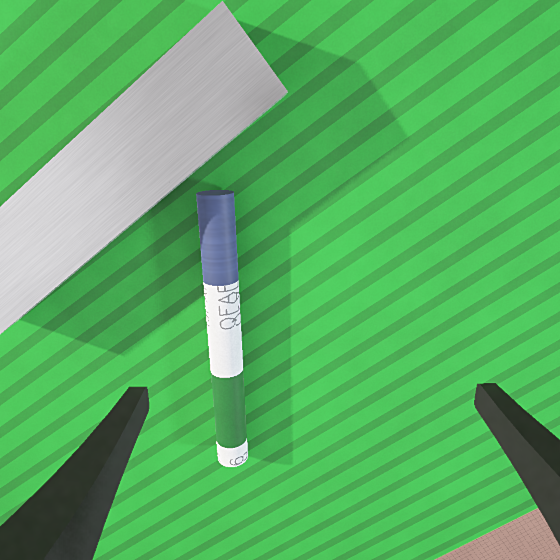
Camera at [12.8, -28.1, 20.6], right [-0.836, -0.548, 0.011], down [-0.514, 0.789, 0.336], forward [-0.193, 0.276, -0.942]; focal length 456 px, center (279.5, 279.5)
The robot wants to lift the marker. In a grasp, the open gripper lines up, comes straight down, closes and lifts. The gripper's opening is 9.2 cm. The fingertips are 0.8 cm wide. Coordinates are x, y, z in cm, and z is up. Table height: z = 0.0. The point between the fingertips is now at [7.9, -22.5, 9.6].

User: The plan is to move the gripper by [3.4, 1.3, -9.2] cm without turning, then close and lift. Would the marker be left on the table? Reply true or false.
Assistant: false
